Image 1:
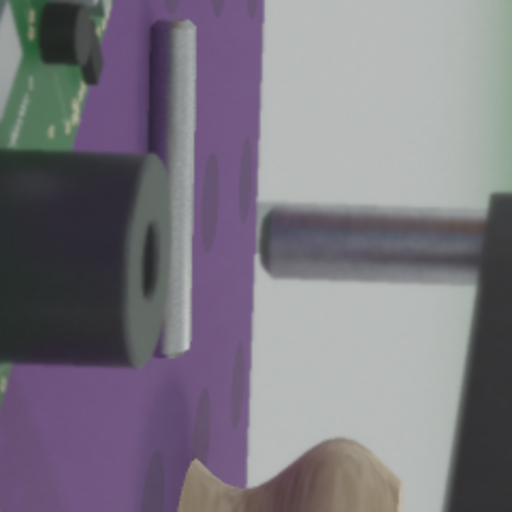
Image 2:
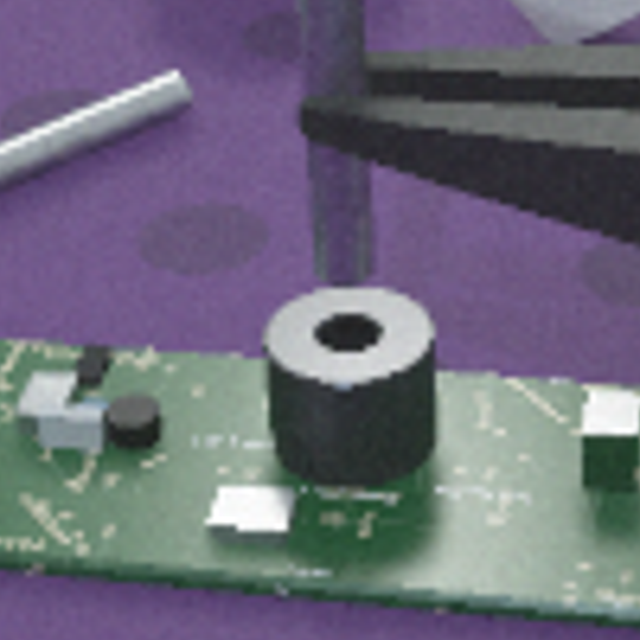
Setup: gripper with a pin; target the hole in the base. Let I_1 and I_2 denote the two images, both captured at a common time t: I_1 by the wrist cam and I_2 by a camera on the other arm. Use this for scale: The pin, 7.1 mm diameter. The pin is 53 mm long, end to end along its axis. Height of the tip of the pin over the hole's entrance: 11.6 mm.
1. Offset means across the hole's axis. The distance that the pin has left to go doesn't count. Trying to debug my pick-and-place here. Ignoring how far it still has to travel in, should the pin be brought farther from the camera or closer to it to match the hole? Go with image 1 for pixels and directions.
Farther
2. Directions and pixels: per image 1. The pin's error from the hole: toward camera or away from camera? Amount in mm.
Toward camera, 4.9 mm.
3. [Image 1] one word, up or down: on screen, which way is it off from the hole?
up
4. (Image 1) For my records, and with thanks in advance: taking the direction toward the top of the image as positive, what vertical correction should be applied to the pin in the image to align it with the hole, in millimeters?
-2.2 mm
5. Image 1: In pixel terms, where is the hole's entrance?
(151, 260)
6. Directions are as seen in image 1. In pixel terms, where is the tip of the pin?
(262, 241)
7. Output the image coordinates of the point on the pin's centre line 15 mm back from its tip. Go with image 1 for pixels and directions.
(419, 246)
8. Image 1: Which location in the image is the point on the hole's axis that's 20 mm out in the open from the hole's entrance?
(353, 267)
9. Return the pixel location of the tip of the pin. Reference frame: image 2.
(345, 276)
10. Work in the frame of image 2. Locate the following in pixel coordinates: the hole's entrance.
(348, 332)
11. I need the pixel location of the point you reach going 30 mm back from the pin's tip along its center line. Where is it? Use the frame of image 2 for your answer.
(333, 48)
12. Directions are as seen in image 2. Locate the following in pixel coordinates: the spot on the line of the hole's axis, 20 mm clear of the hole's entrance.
(341, 191)
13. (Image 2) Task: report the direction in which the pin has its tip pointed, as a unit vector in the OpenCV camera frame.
[0.00, 0.77, 0.63]
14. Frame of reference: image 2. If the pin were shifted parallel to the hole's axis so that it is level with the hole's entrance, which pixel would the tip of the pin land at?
(349, 357)
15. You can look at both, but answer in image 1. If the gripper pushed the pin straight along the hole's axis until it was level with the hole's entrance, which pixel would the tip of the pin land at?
(142, 237)
